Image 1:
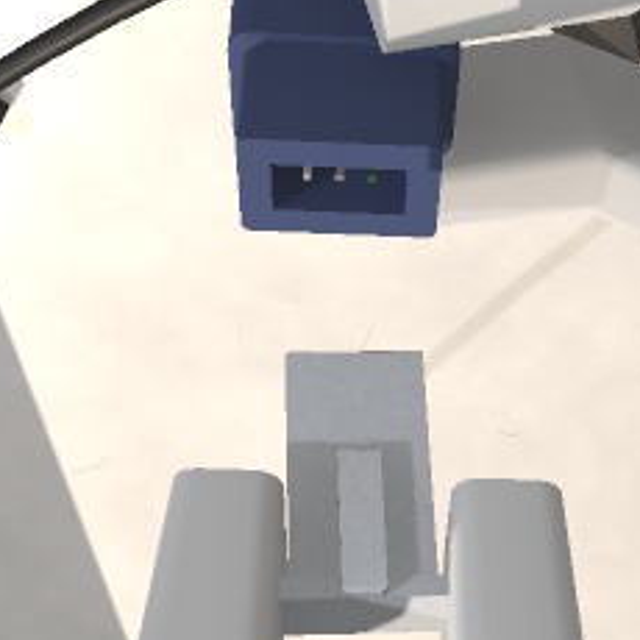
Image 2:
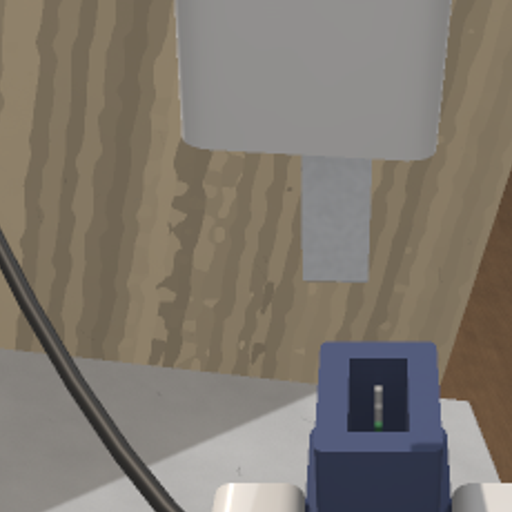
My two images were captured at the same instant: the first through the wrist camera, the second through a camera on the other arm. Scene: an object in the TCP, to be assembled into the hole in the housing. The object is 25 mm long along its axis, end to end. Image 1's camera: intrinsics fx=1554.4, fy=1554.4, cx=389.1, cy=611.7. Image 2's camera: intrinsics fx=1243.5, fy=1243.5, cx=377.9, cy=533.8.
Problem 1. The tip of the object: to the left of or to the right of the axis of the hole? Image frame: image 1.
right
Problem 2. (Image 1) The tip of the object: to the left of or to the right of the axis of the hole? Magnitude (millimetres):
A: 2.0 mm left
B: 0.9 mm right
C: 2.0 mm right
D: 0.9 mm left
C
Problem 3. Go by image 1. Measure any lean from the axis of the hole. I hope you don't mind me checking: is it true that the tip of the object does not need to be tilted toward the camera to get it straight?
No
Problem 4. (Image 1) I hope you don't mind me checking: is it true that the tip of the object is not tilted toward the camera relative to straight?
Yes
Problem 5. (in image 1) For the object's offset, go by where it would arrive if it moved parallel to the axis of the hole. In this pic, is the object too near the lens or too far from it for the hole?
Too far
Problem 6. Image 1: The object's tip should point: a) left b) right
b
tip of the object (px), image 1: (353, 368)
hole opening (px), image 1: (339, 190)
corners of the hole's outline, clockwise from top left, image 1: (270, 164), (407, 170), (405, 215), (272, 209)
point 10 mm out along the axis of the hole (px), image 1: (334, 276)
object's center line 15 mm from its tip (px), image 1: (359, 511)
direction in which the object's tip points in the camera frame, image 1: [-0.05, -0.87, 0.48]
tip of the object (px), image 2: (336, 244)
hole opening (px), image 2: (378, 393)
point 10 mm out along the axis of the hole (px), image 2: (378, 304)
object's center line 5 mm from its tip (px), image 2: (337, 193)
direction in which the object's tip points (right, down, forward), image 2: [-0.03, 0.70, 0.71]
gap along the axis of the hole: 17.3 mm
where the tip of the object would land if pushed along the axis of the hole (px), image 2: (340, 405)
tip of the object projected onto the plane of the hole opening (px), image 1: (359, 218)
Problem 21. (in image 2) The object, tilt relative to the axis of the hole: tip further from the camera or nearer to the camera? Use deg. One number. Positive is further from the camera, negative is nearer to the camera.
4
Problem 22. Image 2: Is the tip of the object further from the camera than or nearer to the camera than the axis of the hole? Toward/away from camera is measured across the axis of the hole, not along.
nearer
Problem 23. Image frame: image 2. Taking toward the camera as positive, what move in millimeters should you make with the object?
-1.9 mm
